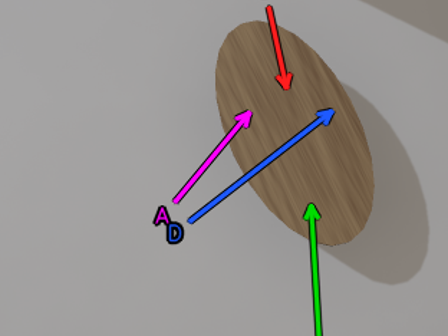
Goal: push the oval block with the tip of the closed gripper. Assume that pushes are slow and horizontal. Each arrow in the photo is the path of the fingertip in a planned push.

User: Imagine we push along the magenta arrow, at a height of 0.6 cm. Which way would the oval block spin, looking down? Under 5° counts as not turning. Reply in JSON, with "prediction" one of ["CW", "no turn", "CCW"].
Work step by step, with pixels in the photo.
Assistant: The push goes from [175, 201] to [248, 113].
In the photo, it goes mostly up.
The center of mass is at [294, 135]. Projected to the push's height, it's at [295, 139].
The push's line passes left of the center of mass.
Pushing up, left of the center of mass, turns it clockwise.
Answer: {"prediction": "CW"}
